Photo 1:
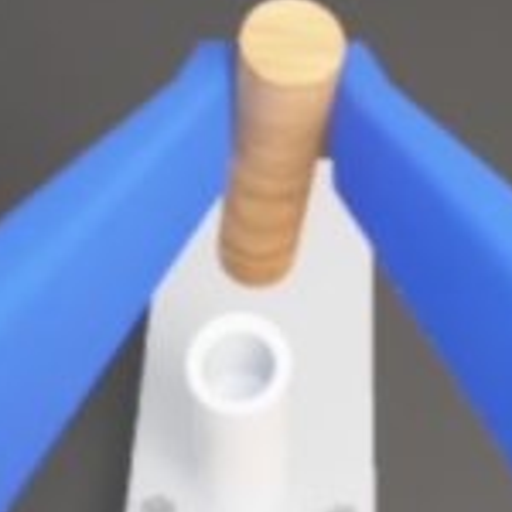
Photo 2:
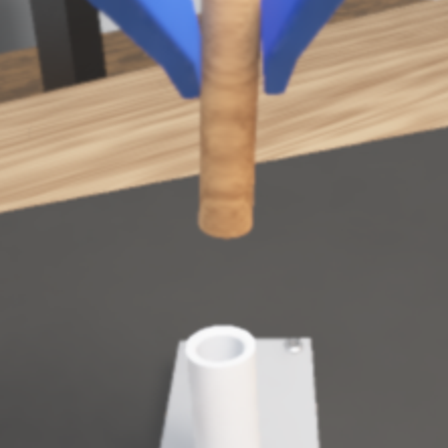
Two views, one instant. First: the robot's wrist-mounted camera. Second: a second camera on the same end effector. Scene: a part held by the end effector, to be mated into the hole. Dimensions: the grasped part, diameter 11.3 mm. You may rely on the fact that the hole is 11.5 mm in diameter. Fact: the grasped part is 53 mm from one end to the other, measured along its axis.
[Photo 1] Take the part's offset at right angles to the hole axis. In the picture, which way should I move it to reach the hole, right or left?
left
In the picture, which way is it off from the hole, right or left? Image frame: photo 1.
right
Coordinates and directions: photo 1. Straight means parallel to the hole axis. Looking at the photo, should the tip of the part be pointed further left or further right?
It should be pointed further right.
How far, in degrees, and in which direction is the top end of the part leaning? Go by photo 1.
4° to the right
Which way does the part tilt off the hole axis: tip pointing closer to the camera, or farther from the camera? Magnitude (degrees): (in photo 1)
Farther, 5°
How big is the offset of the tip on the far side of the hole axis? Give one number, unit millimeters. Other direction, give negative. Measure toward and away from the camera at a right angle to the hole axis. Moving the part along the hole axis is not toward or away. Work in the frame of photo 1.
2.2
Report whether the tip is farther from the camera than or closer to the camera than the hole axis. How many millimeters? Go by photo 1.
Farther, 2.2 mm
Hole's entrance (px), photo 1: (238, 362)
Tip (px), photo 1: (256, 249)
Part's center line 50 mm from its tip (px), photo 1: (289, 57)
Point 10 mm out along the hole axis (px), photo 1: (238, 331)
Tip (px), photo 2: (225, 223)
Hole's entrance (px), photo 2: (220, 346)
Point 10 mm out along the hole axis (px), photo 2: (217, 308)
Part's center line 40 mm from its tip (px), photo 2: (230, 40)
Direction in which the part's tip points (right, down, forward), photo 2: [-0.03, 0.86, 0.52]
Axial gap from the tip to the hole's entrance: 29.6 mm
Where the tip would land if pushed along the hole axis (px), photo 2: (232, 339)
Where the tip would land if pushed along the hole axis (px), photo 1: (257, 348)
